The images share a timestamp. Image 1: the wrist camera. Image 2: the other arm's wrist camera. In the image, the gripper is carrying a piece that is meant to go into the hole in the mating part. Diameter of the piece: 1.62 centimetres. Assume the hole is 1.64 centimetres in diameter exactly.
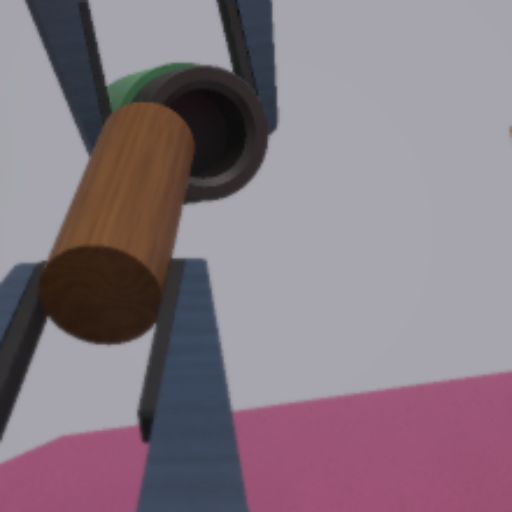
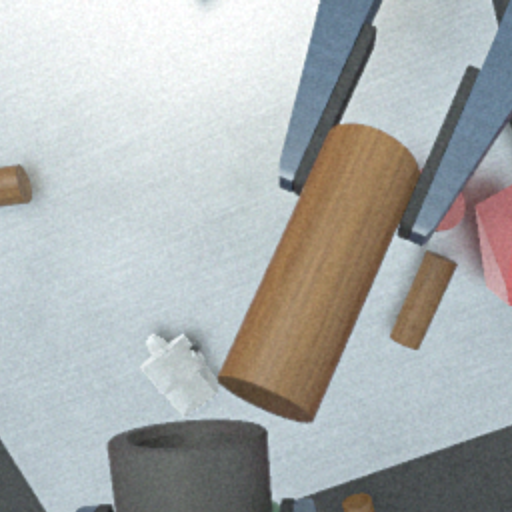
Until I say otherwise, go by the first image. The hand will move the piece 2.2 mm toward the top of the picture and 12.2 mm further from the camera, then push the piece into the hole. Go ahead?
Not yet. Swing the piece's back end 27 degrees toward the top of the picture and 23 degrees further from the camera, pivoting on its leading end. Then make that move, and guide it straight in.
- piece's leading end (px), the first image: (147, 145)
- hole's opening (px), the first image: (206, 133)
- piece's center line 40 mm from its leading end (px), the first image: (105, 281)
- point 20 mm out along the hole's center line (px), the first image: (244, 133)
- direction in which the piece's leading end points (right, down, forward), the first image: [0.04, -0.54, 0.84]
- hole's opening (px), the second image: (188, 433)
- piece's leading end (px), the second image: (265, 400)
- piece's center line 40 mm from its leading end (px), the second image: (364, 177)
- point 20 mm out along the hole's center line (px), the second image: (175, 302)
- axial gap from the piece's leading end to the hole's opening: 4.7 mm
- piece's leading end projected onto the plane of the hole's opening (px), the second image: (267, 430)
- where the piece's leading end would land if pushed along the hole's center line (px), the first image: (140, 145)

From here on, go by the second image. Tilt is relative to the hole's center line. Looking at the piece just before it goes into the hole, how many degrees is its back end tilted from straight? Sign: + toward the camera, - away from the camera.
-21°

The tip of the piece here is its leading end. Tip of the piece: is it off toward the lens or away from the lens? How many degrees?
Toward the lens, 21°
